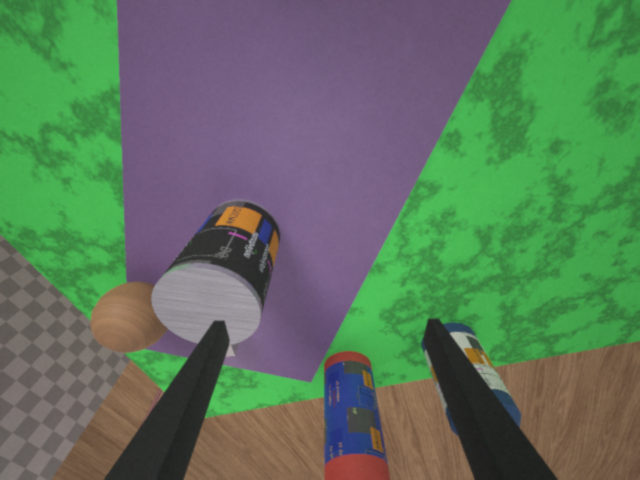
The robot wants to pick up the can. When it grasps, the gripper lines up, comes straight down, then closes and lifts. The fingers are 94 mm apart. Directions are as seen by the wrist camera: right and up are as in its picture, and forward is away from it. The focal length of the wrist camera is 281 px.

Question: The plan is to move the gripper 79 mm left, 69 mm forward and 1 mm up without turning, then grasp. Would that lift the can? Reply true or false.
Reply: true
